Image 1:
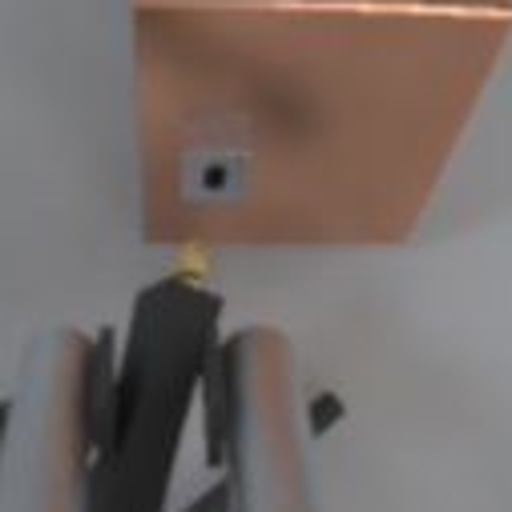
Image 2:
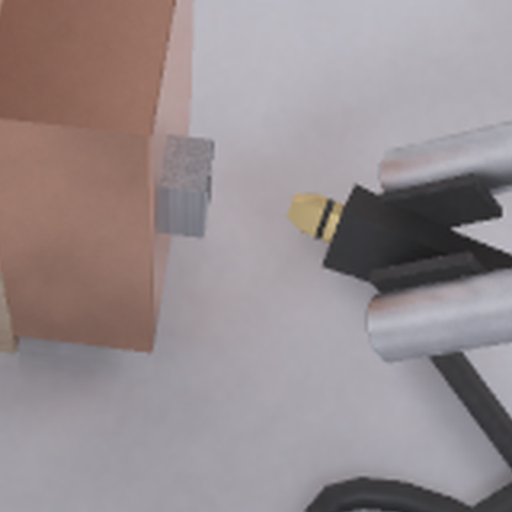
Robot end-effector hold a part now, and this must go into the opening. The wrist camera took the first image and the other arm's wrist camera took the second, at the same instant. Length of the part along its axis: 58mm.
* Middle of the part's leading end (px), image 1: (194,244)
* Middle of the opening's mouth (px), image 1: (214,178)
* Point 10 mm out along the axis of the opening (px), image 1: (216,228)
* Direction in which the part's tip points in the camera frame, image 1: [0.26, -0.90, 0.36]
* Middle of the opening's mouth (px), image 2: (209,189)
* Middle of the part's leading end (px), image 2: (290,205)
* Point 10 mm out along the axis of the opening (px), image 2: (262,196)
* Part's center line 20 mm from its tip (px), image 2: (392,246)
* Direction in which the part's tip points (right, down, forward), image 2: [-0.92, -0.39, 0.10]
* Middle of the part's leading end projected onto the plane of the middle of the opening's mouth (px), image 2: (207,195)
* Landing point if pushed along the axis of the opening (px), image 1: (192,164)
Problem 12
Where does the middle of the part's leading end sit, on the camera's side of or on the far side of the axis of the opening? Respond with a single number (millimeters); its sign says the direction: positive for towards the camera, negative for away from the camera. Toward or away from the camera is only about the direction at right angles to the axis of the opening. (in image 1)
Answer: 4.8
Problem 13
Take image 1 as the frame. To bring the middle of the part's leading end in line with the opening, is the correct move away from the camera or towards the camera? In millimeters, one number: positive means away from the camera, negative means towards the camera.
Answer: 4.8
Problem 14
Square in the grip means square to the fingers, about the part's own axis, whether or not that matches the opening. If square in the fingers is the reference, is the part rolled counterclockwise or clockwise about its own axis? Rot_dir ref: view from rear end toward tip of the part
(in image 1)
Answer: Clockwise
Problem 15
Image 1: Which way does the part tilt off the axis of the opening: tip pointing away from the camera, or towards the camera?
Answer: Towards
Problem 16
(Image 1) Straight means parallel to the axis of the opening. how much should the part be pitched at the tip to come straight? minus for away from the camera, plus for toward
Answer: -3°
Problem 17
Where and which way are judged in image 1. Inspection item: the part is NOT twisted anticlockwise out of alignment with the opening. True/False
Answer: True
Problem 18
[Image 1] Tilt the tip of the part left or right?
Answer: Left
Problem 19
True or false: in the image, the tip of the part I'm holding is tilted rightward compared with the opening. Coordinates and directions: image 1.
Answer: True
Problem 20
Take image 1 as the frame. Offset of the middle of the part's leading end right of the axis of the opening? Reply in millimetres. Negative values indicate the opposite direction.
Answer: -3.8
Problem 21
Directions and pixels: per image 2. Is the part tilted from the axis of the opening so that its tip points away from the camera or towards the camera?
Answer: Away
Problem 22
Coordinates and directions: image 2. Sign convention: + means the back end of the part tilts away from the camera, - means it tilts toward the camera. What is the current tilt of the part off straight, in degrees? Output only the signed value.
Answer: -5
